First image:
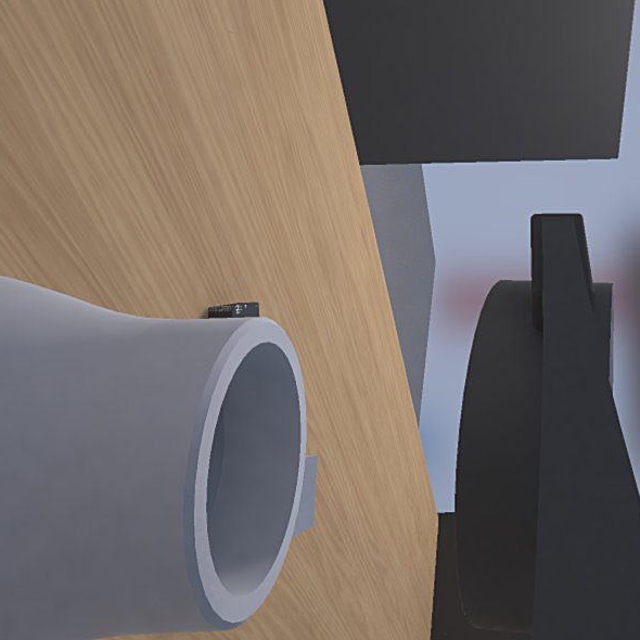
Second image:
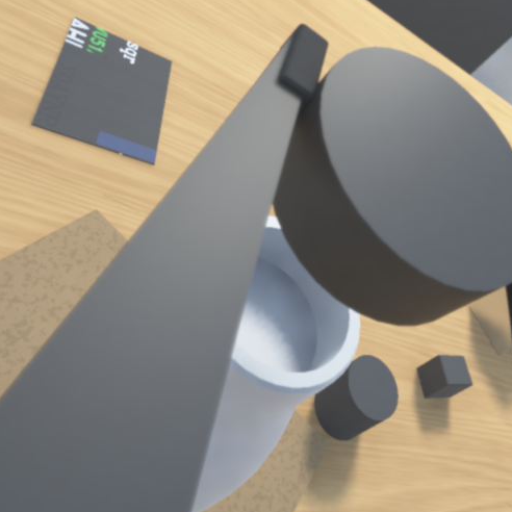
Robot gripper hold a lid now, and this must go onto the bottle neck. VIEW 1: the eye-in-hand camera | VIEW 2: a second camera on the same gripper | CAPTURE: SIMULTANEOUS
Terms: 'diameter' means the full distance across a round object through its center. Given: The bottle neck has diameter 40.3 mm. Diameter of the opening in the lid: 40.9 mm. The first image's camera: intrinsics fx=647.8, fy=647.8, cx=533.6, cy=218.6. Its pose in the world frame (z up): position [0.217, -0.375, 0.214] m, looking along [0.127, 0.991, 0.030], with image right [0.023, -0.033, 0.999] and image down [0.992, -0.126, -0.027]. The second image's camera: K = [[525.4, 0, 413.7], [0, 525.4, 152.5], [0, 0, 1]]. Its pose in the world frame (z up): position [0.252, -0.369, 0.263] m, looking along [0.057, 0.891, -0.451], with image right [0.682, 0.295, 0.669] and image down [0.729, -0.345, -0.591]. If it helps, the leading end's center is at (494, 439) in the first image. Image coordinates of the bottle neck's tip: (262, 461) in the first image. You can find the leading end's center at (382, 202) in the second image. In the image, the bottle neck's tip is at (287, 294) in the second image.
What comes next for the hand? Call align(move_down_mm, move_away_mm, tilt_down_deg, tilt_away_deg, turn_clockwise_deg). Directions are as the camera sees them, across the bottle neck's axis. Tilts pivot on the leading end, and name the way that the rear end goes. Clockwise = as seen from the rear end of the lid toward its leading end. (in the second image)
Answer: align(1.6, -0.5, -2, 10, 0)
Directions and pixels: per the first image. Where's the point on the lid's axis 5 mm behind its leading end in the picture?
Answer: (529, 441)
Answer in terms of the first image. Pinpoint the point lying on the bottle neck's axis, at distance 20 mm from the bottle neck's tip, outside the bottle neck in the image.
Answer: (405, 455)
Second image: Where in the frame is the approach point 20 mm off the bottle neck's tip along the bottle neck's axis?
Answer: (344, 245)
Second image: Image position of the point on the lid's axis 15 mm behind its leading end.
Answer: (435, 161)
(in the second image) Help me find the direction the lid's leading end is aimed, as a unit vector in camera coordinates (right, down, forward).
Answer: [-0.62, 0.51, 0.59]
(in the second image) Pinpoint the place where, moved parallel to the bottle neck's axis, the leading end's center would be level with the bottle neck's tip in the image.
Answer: (283, 286)
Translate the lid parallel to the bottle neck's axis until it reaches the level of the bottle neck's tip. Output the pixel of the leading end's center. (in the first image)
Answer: (263, 448)
